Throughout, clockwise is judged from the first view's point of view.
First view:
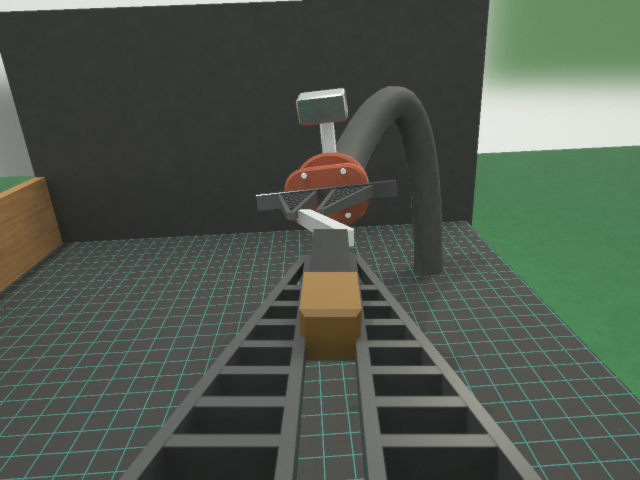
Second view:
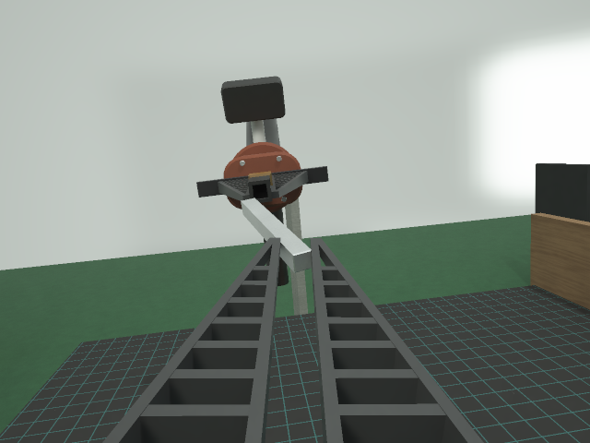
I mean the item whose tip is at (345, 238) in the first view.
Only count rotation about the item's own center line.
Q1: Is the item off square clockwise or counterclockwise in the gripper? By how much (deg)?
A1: 7° clockwise
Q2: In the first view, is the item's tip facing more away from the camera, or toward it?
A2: Toward
